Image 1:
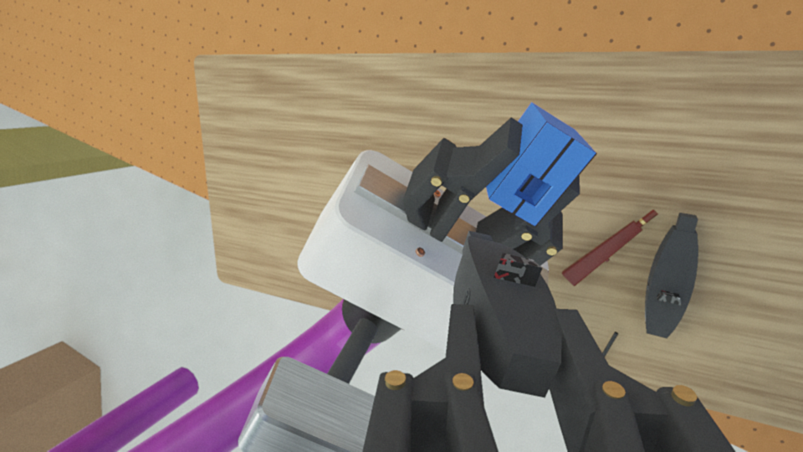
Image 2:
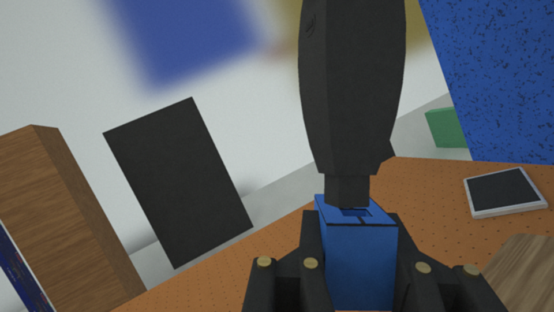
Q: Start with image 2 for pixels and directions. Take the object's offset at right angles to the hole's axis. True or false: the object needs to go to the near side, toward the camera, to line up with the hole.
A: False
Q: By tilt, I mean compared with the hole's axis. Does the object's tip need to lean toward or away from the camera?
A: It needs to lean away from the camera.
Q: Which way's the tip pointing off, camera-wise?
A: Toward the camera.
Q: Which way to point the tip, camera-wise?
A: Away from the camera.
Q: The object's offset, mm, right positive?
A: -3 mm
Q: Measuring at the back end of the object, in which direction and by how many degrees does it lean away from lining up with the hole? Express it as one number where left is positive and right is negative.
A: +2°
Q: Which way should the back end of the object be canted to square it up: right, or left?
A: It should be canted right.
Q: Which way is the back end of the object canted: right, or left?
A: It's canted left.
